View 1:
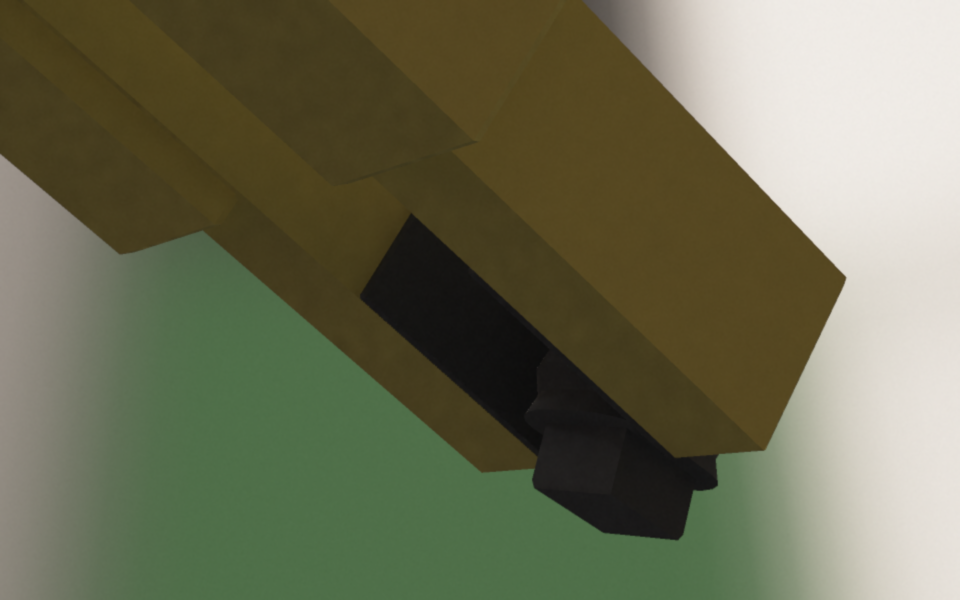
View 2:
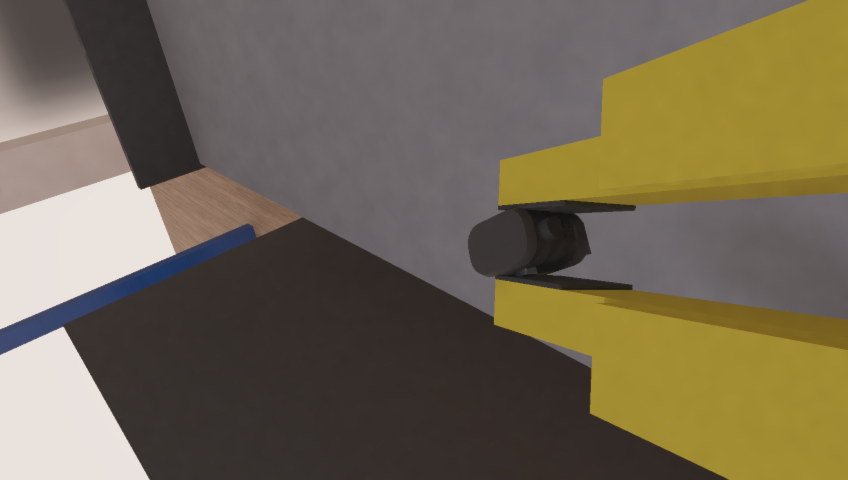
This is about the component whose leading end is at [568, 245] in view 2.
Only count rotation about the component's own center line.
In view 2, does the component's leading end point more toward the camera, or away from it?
away
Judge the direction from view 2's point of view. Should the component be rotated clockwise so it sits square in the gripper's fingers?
yes
